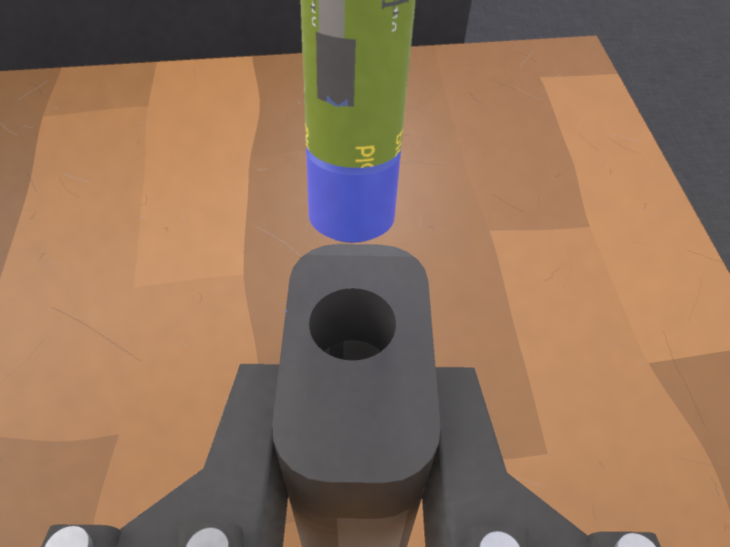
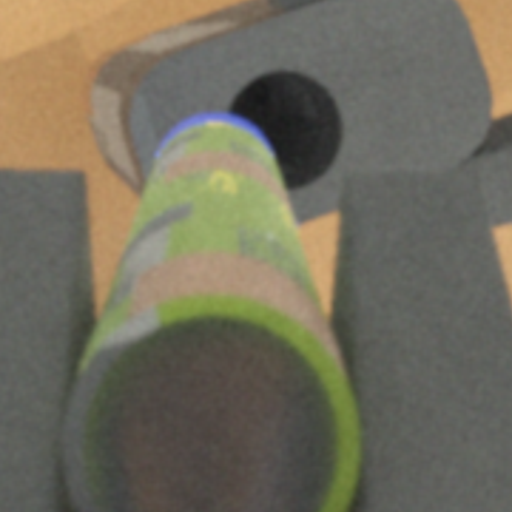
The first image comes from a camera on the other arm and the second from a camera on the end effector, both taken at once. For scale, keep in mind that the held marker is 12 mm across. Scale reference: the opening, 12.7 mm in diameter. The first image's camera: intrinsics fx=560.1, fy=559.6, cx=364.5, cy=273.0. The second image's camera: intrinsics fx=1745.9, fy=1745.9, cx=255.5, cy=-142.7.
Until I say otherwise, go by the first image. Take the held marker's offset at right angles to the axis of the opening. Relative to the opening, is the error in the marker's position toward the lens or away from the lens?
Away from the lens

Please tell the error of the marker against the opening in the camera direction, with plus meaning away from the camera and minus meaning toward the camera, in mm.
+9.6 mm

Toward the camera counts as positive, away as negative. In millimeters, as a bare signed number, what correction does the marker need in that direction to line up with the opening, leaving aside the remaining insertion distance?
9.6

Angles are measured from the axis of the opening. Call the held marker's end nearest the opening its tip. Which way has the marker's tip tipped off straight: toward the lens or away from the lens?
Toward the lens, by 8°.

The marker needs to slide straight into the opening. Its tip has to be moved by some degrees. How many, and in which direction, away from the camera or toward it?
8 degrees, away from the camera.
